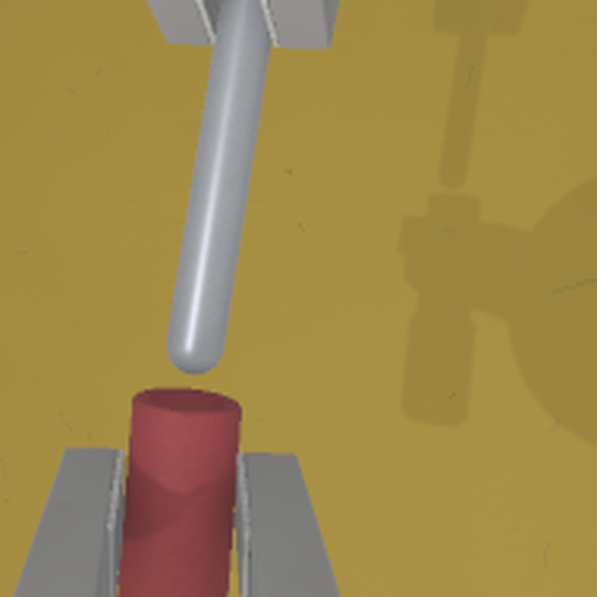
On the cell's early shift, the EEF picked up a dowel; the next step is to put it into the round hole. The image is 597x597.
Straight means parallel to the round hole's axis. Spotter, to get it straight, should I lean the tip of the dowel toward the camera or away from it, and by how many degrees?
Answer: Away from the camera, 3.5°

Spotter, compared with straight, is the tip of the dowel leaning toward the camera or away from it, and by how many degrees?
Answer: Toward the camera, 3.5°

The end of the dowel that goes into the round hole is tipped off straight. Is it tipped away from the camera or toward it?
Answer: toward

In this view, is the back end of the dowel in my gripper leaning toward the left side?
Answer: No

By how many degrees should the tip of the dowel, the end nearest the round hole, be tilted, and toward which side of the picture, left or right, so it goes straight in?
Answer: 4.7° to the right

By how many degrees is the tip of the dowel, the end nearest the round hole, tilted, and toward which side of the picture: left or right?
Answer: 4.7° to the left

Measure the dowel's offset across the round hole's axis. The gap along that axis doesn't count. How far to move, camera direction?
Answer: 3 mm toward the camera.

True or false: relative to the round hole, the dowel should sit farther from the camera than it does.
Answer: False

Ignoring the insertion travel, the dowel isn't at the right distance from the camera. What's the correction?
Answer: Bring it closer to the camera.
